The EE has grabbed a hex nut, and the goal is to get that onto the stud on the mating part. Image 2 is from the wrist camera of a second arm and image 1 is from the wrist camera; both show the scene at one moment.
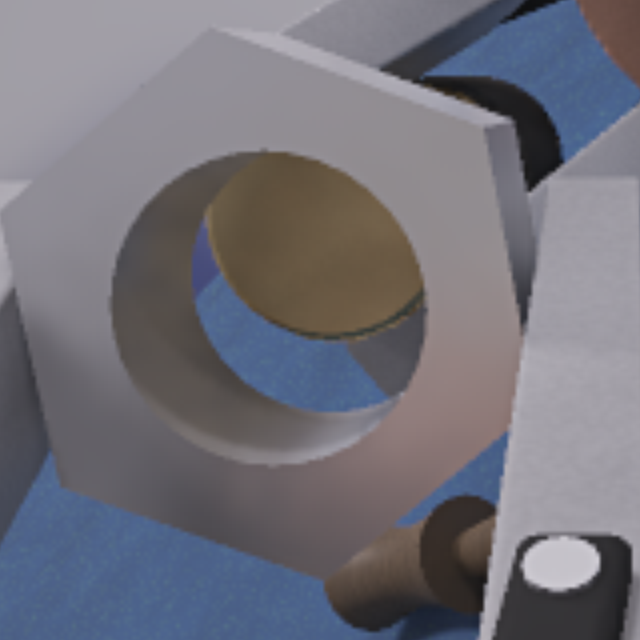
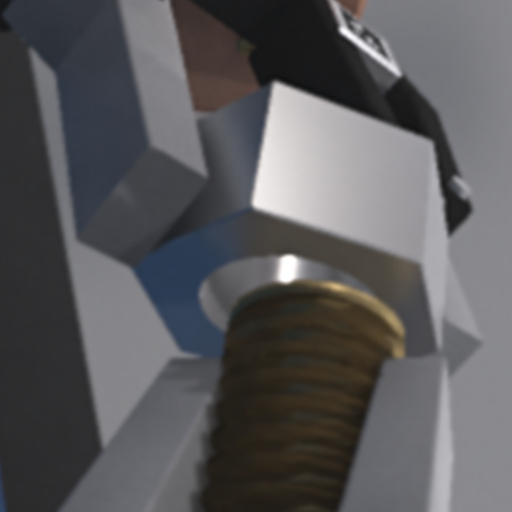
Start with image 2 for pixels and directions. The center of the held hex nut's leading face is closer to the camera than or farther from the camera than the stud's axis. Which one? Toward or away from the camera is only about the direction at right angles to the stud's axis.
Farther

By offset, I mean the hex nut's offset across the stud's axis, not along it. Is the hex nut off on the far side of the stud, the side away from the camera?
Yes

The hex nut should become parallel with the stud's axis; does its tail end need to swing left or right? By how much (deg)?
0°
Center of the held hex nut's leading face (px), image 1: (328, 278)
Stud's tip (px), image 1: (327, 218)
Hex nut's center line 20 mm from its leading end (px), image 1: (269, 309)
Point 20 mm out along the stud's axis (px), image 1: (270, 239)
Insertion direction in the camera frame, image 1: [0.01, -0.12, 0.99]
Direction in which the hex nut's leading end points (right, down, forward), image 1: [0.01, -0.12, 0.99]
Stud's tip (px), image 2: (318, 326)
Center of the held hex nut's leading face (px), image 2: (293, 310)
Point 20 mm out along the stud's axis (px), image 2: (334, 207)
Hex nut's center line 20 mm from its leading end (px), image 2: (309, 195)
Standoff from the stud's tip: 4 mm
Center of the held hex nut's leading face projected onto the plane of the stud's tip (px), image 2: (289, 336)
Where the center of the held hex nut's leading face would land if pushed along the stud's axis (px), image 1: (338, 272)
